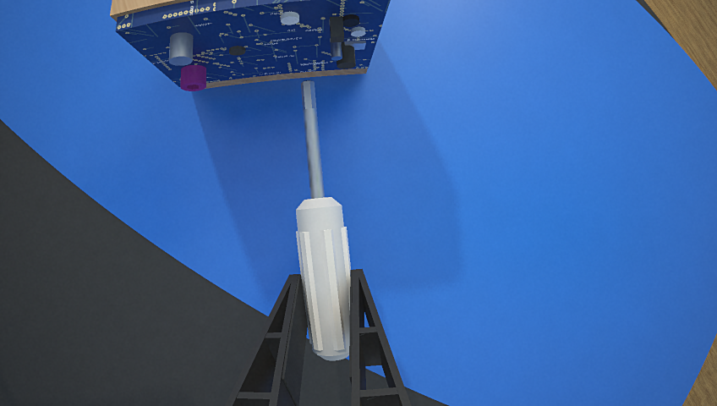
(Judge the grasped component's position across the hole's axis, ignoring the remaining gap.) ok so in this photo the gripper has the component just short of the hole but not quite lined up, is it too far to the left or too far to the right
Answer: too far to the right
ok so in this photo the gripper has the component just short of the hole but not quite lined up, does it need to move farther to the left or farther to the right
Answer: farther to the left
